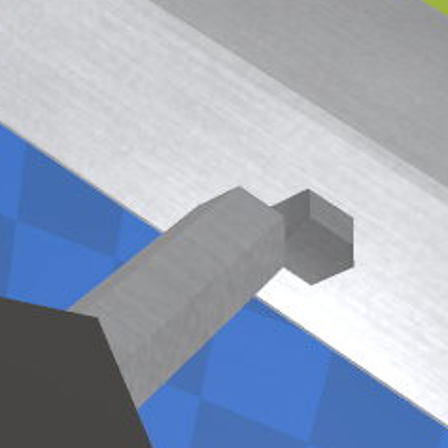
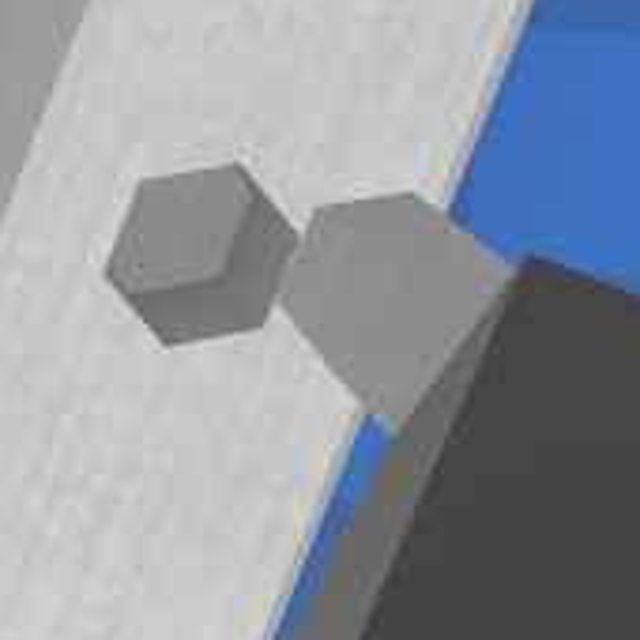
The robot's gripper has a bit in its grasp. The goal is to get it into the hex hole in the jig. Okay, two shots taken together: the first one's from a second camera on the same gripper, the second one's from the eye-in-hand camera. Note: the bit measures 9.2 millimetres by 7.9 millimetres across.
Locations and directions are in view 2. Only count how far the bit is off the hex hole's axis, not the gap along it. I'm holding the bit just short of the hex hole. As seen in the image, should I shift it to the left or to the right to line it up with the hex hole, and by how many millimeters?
To the left, 5 mm

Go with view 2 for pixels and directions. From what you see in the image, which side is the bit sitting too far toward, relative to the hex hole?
The right

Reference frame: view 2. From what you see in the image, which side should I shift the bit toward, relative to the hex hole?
The left

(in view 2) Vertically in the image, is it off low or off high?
High

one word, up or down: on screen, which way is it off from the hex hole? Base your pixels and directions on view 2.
up
